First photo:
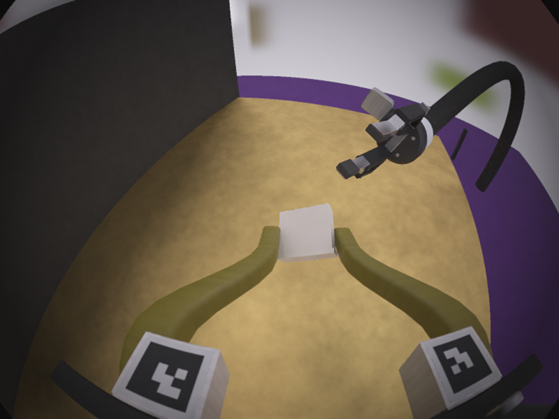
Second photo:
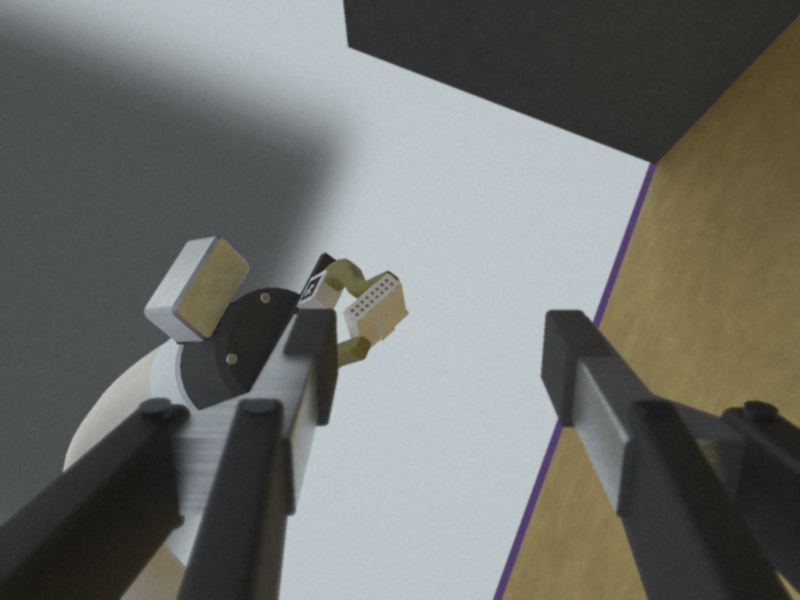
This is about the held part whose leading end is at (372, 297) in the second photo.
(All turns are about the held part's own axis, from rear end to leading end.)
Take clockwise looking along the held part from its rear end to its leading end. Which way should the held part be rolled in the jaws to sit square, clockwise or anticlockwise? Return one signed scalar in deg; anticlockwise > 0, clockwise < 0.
-24
